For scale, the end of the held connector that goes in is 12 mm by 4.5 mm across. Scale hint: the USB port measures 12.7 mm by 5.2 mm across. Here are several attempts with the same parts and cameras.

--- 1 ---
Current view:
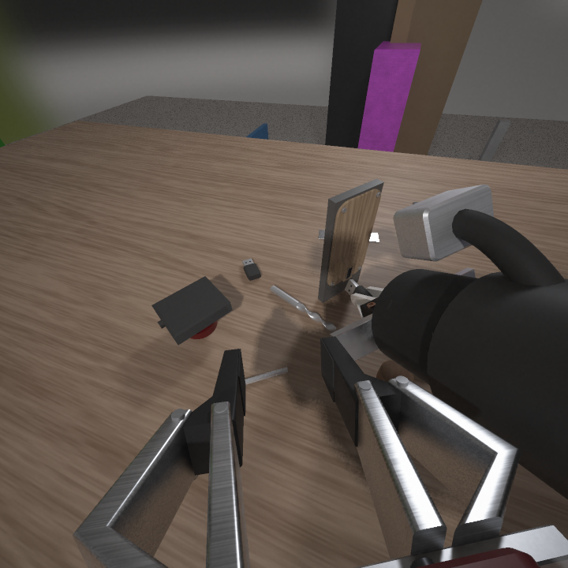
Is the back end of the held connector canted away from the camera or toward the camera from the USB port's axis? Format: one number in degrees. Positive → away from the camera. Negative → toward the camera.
-10
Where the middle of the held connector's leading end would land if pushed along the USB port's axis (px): [343, 279]

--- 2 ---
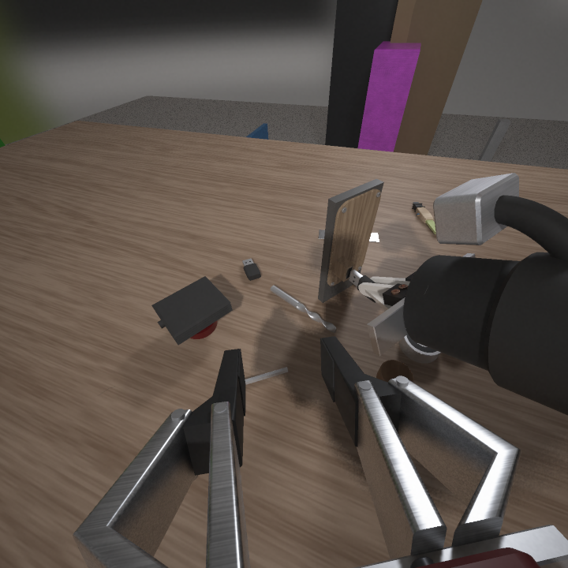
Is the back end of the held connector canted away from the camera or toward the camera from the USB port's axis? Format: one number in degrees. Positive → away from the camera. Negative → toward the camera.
0
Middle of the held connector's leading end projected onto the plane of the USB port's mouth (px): [349, 273]

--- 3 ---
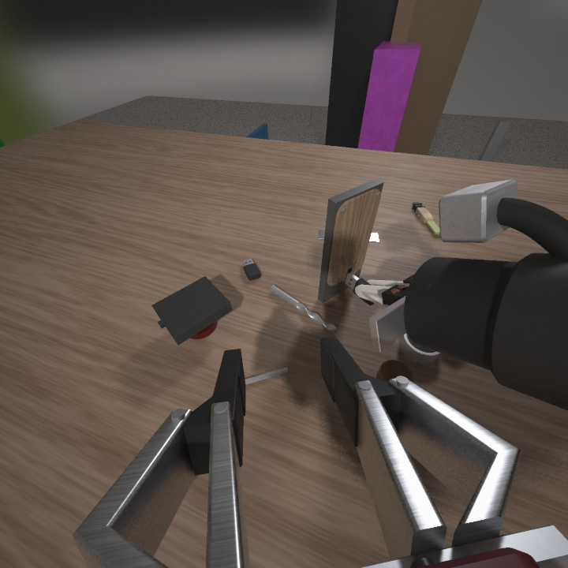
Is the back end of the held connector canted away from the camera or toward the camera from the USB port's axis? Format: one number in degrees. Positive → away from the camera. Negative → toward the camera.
0
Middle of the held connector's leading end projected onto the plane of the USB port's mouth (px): [346, 276]

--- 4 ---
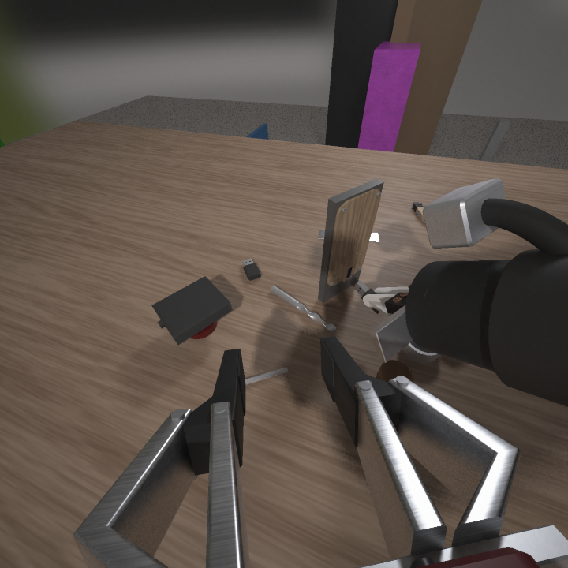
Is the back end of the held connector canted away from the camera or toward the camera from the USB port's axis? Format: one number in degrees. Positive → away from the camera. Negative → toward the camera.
17
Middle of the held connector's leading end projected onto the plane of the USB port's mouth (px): [348, 277]

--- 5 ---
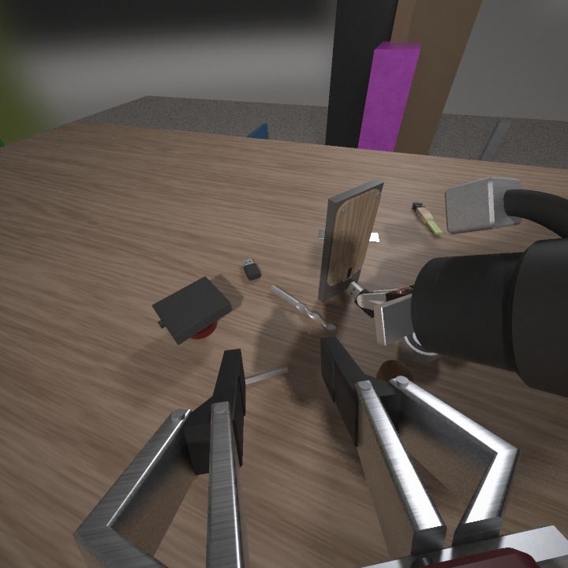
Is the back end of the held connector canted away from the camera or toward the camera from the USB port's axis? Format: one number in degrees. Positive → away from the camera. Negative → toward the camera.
8
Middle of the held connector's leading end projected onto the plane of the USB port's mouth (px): [339, 278]

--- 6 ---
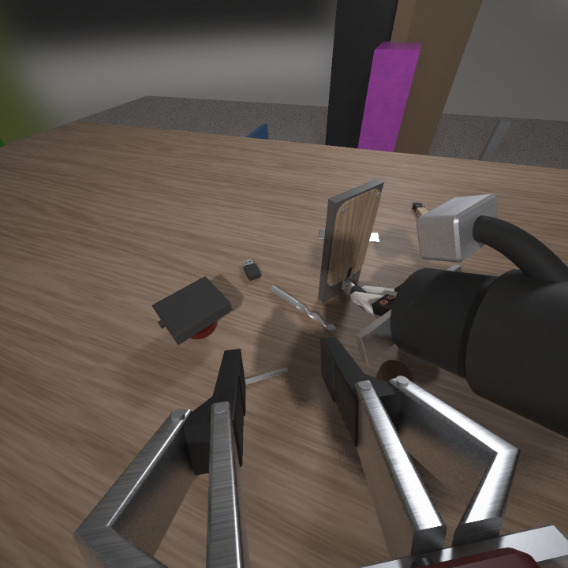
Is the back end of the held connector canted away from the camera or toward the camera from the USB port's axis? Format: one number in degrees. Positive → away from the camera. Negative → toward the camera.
0
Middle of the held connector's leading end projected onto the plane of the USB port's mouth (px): [343, 283]

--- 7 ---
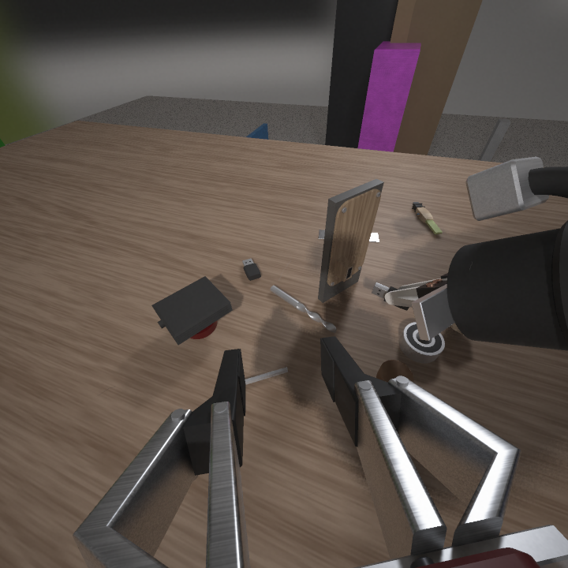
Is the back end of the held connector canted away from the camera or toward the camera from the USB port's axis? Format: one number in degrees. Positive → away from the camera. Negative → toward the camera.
16
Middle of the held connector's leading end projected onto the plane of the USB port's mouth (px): [352, 271]

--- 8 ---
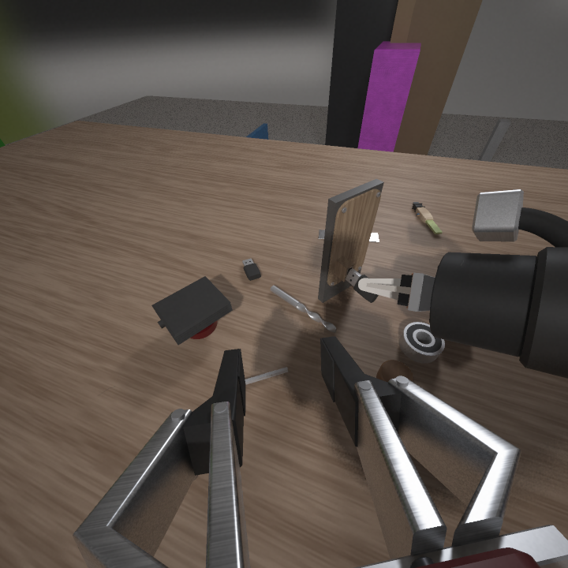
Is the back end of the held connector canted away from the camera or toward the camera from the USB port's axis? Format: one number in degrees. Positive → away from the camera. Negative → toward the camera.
3
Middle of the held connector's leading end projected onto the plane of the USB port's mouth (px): [347, 272]
